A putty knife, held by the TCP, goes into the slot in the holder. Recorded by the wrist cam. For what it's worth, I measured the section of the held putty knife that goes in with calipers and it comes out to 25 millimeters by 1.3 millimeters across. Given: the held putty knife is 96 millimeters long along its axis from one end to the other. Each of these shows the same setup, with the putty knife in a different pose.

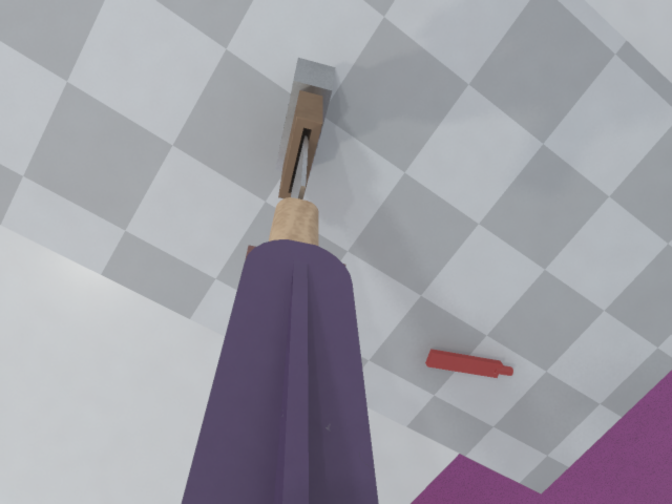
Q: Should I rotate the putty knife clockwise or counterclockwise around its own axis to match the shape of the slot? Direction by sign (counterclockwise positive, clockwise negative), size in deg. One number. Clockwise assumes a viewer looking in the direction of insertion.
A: 0

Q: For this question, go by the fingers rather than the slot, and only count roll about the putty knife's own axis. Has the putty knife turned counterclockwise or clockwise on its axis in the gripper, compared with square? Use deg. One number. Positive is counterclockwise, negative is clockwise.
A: 0

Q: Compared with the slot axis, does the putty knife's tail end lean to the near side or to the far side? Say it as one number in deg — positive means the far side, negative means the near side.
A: 0

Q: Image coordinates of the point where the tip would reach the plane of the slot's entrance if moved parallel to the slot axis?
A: [299, 162]

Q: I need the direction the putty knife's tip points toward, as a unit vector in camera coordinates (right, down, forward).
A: [-0.02, -0.61, 0.79]

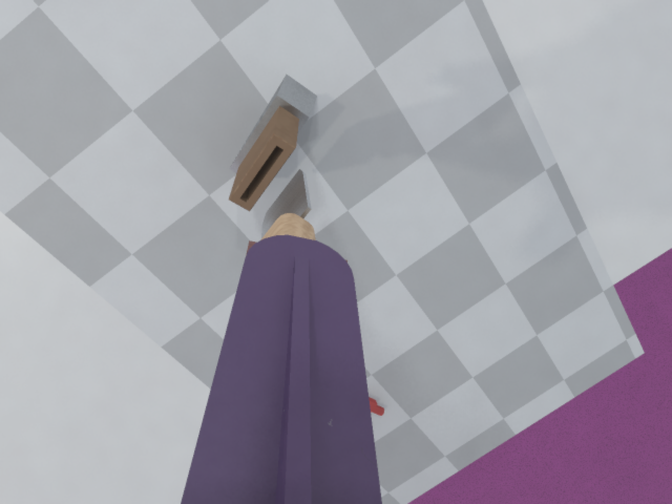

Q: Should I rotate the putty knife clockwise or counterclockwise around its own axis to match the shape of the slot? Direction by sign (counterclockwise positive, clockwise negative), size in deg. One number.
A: 3

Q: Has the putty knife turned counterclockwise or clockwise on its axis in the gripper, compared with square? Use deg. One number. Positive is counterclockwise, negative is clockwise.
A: -24

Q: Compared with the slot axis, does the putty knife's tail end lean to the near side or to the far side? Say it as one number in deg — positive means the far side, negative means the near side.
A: -9

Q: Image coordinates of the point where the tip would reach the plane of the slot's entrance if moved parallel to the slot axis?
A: [283, 189]

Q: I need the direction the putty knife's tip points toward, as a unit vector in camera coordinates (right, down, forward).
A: [-0.11, -0.49, 0.87]

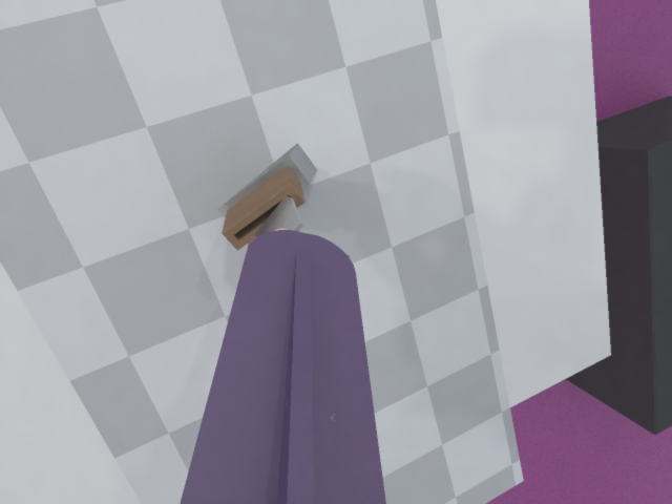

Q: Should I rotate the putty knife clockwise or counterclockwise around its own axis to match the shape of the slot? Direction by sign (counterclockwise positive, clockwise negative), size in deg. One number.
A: -14

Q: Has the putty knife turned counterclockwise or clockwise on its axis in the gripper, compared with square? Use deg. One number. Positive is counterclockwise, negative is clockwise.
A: -28

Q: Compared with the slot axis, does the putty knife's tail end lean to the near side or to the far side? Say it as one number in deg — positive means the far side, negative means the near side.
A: -3

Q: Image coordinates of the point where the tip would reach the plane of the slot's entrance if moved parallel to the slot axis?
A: [268, 217]

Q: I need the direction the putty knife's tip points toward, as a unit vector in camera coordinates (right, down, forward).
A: [-0.19, -0.37, 0.91]

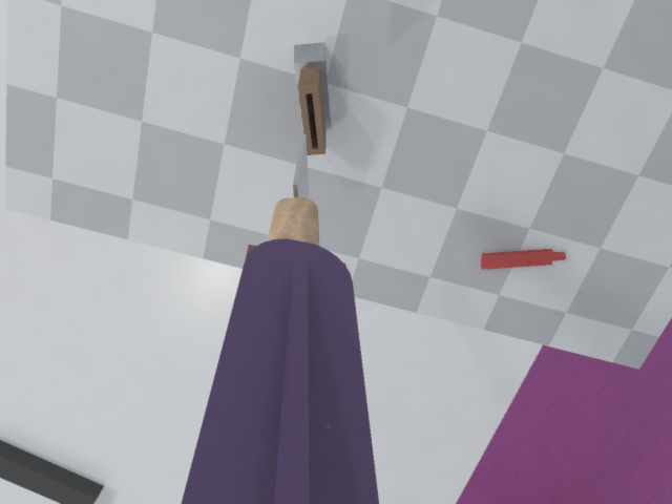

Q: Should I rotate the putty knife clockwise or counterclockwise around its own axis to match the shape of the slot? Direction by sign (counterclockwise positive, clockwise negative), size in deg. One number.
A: 4

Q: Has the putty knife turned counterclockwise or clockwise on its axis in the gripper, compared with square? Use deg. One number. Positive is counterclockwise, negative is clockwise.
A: 16

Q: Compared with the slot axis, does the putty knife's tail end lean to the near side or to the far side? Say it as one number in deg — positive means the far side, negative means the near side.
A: 0

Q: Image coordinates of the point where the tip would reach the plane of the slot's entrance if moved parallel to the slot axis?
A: [311, 106]

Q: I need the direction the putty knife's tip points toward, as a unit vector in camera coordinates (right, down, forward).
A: [0.02, -0.61, 0.79]
